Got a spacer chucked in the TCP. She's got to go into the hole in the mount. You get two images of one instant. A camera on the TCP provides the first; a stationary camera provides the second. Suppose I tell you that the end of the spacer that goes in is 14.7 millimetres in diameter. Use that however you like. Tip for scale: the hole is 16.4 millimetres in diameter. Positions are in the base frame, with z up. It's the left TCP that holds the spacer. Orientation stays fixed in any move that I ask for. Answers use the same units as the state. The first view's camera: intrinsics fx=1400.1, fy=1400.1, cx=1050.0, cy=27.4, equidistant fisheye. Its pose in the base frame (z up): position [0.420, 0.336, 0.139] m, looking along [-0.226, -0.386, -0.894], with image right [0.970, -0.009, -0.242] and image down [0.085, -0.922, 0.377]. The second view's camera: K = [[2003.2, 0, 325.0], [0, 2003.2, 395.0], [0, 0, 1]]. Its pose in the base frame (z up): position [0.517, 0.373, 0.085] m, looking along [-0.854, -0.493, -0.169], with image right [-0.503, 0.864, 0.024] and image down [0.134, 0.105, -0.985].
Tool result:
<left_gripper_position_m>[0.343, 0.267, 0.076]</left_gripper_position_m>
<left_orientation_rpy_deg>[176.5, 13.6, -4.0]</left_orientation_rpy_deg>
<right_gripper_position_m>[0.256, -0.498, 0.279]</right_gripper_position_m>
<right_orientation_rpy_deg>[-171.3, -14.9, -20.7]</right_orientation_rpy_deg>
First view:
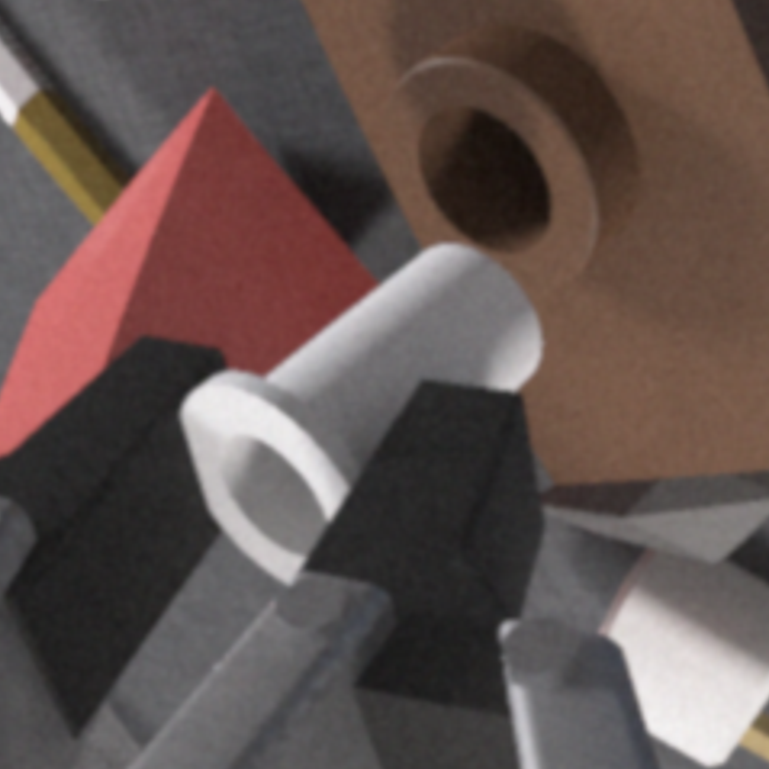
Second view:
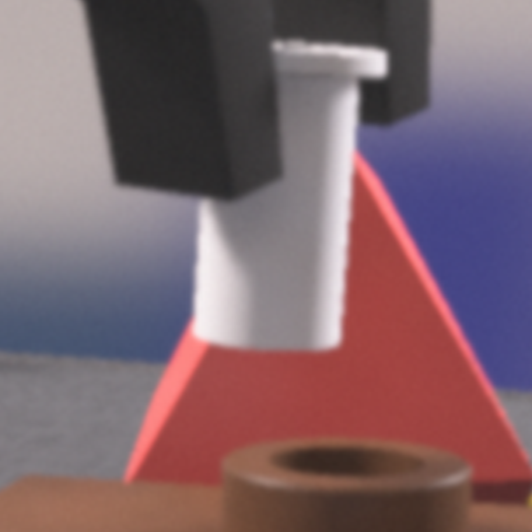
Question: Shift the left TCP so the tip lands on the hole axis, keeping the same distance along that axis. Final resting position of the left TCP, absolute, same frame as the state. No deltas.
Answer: [0.336, 0.273, 0.076]
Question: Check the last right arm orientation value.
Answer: [-171.3, -14.9, -20.7]
